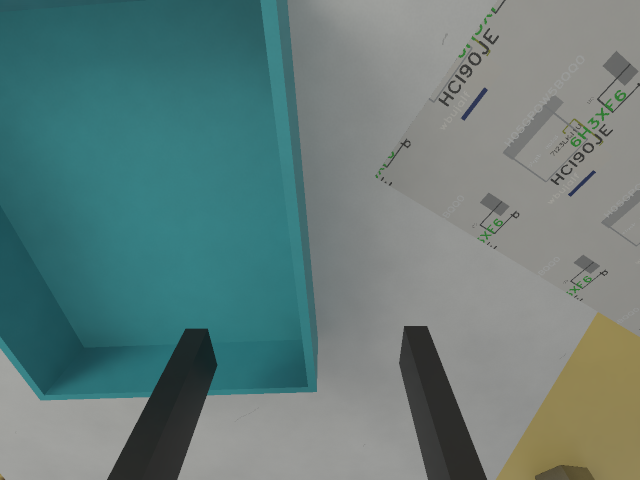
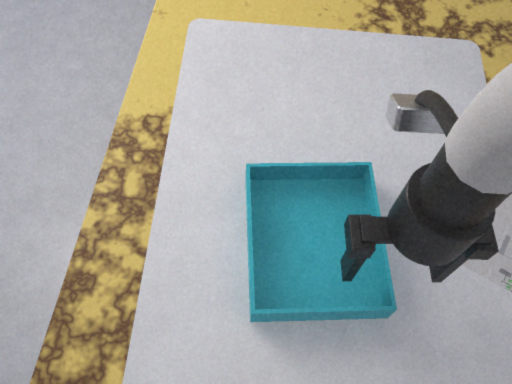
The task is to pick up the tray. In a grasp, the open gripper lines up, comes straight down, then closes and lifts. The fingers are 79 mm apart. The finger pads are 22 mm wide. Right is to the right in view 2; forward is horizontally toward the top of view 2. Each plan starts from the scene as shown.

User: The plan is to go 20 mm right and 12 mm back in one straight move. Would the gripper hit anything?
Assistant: No.

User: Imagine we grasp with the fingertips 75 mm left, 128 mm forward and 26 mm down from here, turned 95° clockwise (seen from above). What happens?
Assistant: It's held firmly, and lifts cleanly.

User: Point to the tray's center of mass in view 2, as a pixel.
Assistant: [313, 240]

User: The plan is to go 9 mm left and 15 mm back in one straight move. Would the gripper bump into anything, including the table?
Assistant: No.

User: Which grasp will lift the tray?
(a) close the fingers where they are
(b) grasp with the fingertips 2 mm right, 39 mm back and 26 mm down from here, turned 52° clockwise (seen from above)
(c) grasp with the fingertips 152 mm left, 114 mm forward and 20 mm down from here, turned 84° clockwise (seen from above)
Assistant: (b)

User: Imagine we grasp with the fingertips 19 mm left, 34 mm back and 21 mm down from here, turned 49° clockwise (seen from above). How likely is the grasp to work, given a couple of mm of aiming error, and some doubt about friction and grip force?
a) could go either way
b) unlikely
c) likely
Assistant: c
